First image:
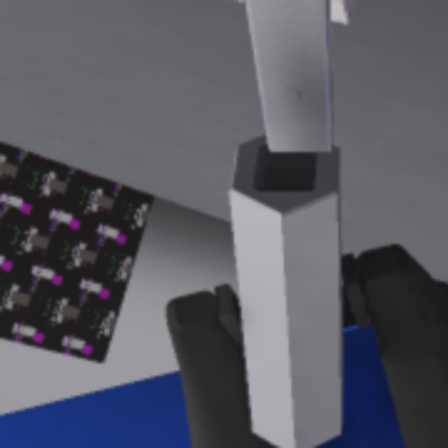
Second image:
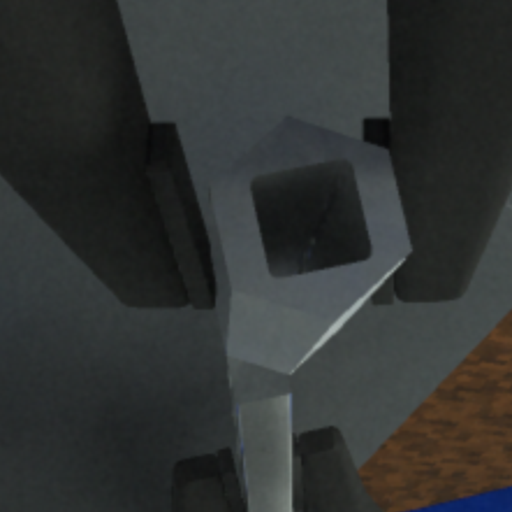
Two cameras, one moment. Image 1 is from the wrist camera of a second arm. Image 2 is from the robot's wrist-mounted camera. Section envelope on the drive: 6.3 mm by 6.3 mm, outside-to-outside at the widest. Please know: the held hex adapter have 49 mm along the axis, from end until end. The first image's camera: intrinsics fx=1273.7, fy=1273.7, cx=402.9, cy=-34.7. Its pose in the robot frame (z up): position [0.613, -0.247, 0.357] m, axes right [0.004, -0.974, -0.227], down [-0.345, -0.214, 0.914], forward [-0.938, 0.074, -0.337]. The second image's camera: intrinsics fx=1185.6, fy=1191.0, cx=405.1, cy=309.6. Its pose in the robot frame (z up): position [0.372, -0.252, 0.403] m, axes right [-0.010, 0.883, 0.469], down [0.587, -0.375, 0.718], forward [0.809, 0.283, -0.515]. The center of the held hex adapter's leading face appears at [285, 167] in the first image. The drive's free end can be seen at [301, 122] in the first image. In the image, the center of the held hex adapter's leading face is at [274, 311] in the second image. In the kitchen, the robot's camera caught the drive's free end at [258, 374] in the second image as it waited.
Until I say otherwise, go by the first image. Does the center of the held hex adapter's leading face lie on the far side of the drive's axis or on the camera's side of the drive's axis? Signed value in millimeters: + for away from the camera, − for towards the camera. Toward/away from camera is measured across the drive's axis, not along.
0
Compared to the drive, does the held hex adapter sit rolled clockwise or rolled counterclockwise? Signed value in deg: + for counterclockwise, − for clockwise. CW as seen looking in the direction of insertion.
1
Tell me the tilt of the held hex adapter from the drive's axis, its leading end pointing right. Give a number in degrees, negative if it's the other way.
2
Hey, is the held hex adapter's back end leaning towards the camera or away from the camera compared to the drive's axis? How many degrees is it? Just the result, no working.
towards, 22 deg
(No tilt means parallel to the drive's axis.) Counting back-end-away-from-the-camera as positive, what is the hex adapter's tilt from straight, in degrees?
-22 degrees
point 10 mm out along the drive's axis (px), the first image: [304, 156]
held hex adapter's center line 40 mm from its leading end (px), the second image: [301, 243]
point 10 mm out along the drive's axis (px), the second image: [255, 334]
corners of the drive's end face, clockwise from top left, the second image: [225, 355], [279, 345], [291, 393], [236, 405]
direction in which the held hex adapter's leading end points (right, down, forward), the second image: [-0.16, 0.12, 0.98]
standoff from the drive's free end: 14 mm
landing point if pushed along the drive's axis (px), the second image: [277, 370]
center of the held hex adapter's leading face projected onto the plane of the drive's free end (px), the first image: [279, 121]
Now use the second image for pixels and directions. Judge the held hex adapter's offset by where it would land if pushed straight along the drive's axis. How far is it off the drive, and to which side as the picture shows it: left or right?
2 mm to the right
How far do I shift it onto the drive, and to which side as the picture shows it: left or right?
2 mm to the left
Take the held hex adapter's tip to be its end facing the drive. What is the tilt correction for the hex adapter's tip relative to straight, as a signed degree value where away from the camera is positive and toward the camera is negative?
-22°
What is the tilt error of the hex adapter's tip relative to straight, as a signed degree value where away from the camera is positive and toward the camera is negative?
+22°
